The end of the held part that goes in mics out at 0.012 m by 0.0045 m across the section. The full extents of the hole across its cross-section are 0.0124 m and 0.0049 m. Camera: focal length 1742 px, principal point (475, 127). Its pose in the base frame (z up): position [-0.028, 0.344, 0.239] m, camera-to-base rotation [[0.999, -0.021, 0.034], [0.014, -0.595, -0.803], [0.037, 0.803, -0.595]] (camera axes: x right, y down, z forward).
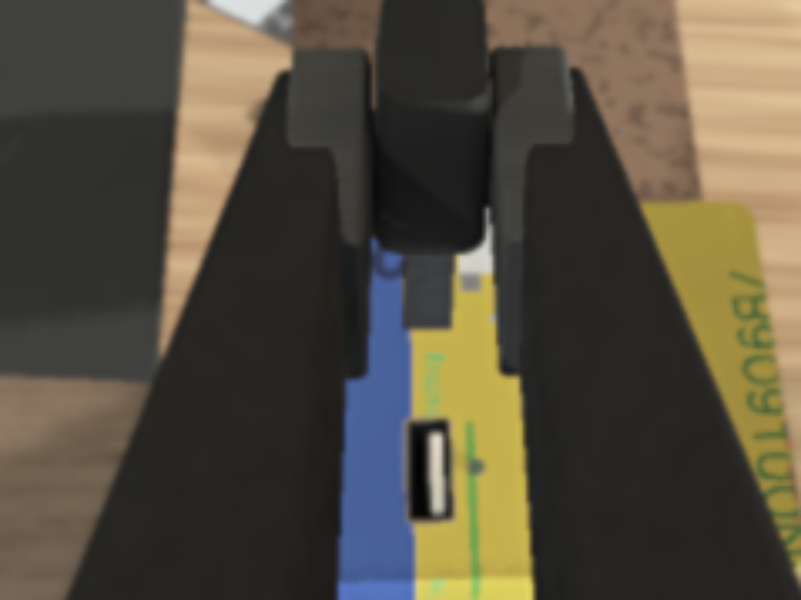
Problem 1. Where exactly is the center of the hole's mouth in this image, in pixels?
(429, 469)
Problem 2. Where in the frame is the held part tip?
(427, 278)
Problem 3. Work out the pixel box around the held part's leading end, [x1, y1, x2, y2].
[402, 228, 452, 331]
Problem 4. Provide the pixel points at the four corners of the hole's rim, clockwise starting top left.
(406, 420), (449, 419), (452, 520), (408, 521)
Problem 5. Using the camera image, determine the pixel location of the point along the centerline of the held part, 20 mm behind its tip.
(431, 132)
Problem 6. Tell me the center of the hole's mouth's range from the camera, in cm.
20.1 cm
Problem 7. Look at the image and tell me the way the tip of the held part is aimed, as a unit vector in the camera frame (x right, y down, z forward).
[-0.04, 0.68, 0.73]
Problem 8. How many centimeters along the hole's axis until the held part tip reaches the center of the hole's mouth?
4.37 cm
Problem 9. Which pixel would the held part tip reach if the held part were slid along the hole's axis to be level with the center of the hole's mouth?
(430, 482)
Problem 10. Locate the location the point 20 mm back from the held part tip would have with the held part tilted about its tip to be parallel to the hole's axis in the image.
(425, 152)
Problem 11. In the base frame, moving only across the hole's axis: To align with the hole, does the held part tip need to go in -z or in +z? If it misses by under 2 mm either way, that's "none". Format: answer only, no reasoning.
none
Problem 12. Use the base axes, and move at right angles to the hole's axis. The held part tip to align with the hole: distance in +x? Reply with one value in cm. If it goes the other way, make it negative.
-0.01
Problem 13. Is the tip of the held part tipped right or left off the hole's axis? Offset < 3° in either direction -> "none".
none
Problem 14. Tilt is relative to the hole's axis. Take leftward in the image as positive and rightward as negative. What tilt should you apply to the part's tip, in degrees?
-2°
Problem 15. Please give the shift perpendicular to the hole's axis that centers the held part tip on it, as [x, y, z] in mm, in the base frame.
[-0.1, 0.0, -1.6]
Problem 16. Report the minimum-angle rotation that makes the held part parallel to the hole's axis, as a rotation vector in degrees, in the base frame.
[6, 0, 2]
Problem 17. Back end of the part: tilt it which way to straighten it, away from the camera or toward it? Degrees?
Toward the camera, 6°
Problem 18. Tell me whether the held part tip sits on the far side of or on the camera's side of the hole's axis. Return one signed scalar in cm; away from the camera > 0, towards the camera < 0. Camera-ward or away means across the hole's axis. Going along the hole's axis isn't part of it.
-0.16
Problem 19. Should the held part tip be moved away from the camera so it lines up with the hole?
Yes
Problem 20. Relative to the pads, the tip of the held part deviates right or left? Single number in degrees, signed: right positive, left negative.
-1
